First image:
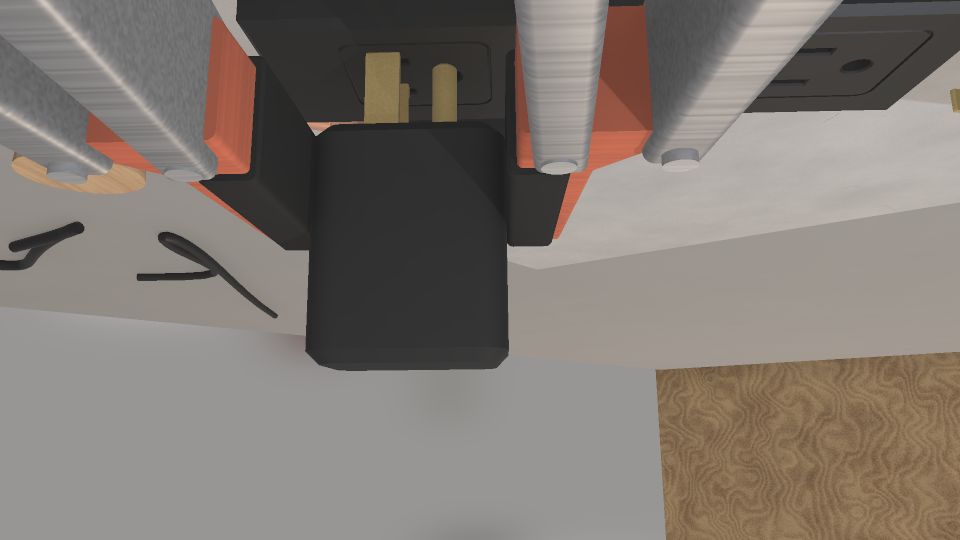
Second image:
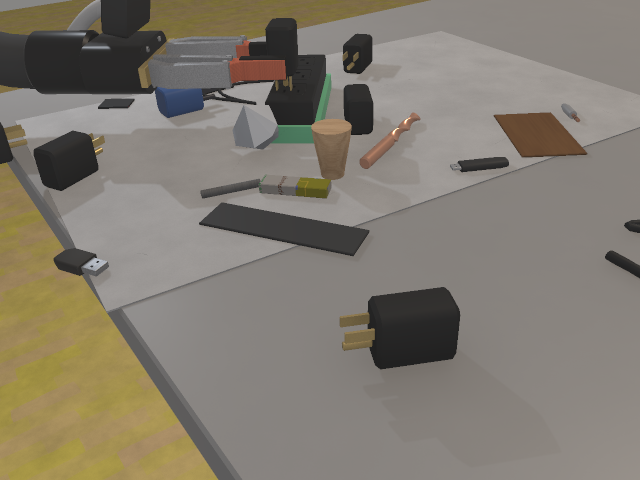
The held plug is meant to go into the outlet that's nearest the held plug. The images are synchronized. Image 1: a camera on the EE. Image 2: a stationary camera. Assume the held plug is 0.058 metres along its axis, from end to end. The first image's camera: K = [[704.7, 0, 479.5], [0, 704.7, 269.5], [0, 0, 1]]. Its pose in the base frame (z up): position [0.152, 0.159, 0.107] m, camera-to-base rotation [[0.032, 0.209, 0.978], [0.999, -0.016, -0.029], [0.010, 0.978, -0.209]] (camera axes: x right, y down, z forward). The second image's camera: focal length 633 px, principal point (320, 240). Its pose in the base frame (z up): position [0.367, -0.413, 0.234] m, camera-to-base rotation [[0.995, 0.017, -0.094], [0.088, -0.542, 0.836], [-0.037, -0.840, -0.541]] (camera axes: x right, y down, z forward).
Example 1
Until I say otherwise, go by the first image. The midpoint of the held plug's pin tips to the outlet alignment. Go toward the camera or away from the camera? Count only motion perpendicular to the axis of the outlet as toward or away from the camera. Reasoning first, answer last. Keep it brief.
The first image: tip at (414, 68), outlet at (419, 77)
The second image: tip at (285, 87), outlet at (291, 88)
Let g be the gap along the axis, d the offset away from the first image's camera, and s the offset to the right in the first image
s ≈ -1.1 mm
In the first image it looks -1.6 mm out along the axis: 0.89 g + 0.46 d = -1.6
In the second image it looks -6.0 mm across the axis (right is positive): 0.96 d + 0.27 s = -6.0
Solving: g = 1.3 mm, d = -5.9 mm
=> Away
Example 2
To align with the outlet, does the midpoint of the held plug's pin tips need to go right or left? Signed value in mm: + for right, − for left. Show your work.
Tip at (414, 68), outlet at (419, 77)
Gap along the axis ≈ 1.3 mm
Pushed straight in, it lands at (414, 62)
Its miss has a component of 5.3 px left
Scale that way ≈ 5.01 px/mm
Offset = 5.3 / 5.01 = 1.1 mm
=> 1.1
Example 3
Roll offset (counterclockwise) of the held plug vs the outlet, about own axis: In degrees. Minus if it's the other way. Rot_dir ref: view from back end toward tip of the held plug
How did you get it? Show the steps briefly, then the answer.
Across its tip, its midline runs from (373, 69) to (456, 67)
Matched to the outlet, that would run from (373, 69) to (456, 67)
So it's rolled about 0°
=> 0
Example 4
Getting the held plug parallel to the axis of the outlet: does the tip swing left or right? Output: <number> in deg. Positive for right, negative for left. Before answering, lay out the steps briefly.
Tip at (414, 68)
50 mm back along its center line: (412, 322)
If it were straight, that would be at (412, 321)
The difference has a component of 0.2 px right
At about 5.53 px/mm, that's 0.2 / 5.53 = 0.0 mm
Its back end leans asin(0.0 / 50) = 0° that way
=> 0
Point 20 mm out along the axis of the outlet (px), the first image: (419, 169)
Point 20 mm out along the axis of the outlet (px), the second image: (290, 67)
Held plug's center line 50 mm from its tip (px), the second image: (281, 32)
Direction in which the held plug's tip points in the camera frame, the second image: [0.03, 0.84, 0.54]
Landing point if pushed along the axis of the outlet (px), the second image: (285, 89)
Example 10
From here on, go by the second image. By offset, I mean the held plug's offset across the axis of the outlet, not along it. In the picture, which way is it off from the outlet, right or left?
left
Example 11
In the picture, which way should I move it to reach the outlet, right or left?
right
